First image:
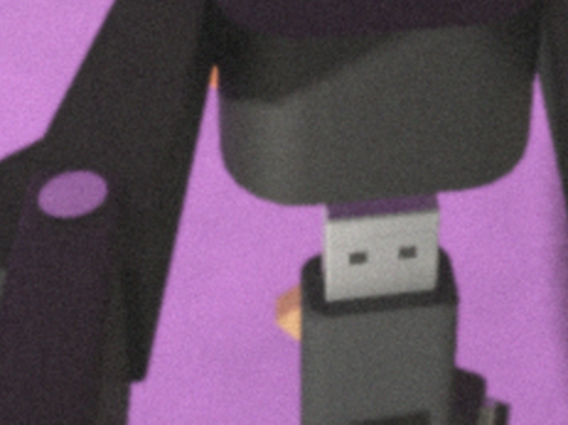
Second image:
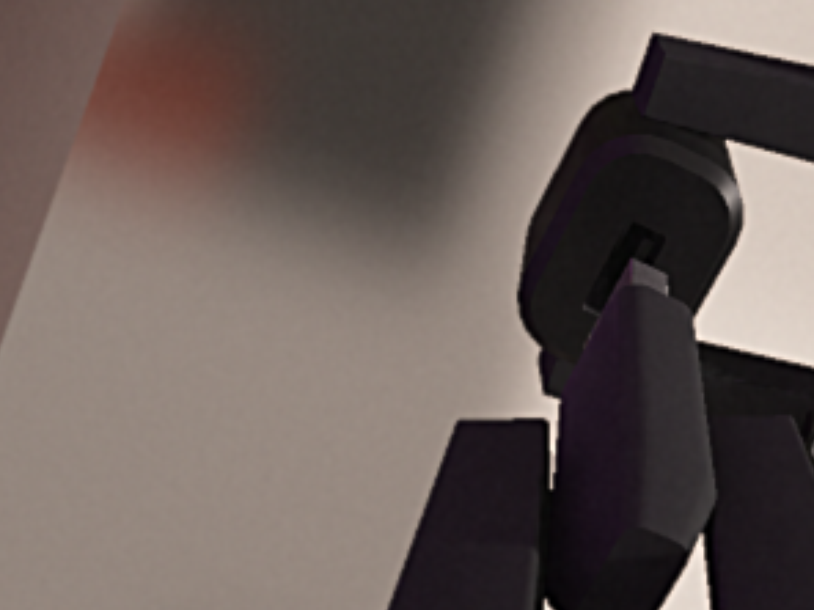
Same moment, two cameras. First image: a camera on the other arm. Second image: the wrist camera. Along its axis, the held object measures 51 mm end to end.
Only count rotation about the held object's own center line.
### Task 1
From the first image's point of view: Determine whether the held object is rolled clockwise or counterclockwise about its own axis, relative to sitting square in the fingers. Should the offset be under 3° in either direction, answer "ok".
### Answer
Counterclockwise
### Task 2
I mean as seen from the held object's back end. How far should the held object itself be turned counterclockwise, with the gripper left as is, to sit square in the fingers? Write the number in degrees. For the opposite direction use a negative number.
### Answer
27.4
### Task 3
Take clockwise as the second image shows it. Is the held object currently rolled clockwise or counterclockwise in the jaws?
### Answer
Clockwise
